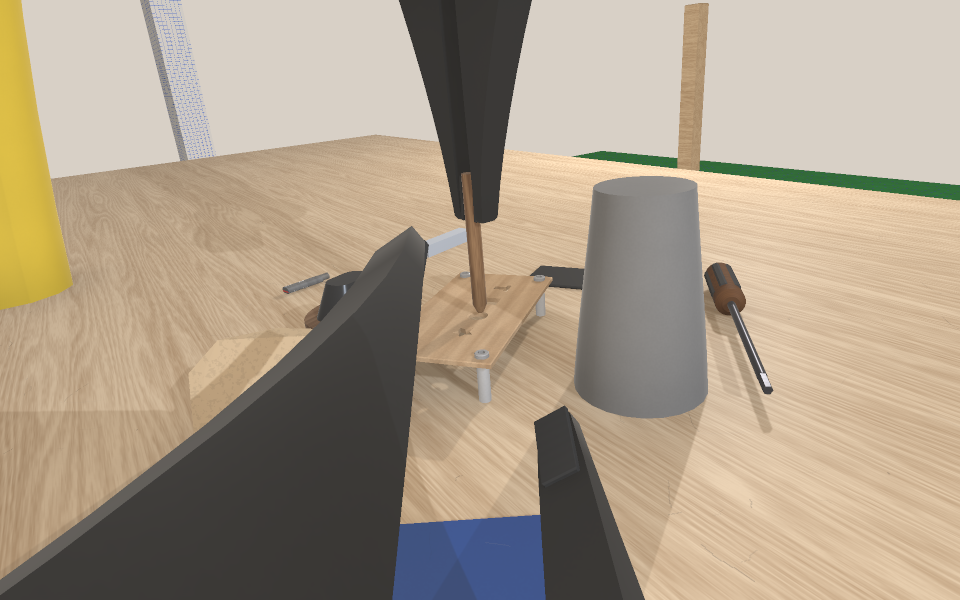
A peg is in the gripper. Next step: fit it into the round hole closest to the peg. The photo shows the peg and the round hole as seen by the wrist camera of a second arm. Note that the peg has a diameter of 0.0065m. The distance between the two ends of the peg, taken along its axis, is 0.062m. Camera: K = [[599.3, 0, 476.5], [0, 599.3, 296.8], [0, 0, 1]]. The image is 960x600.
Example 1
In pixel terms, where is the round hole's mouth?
(477, 315)

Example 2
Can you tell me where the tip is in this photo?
(480, 311)

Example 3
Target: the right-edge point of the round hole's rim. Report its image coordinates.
(486, 314)

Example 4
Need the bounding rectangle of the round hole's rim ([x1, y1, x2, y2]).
[468, 312, 486, 319]

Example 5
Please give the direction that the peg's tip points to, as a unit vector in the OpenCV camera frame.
[0.08, 0.94, 0.34]

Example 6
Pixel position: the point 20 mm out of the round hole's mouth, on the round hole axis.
(474, 273)

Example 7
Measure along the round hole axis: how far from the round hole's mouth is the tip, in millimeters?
1 mm

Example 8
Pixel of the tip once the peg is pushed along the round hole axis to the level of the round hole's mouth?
(480, 314)

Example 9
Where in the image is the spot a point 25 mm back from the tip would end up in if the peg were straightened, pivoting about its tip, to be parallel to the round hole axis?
(476, 258)
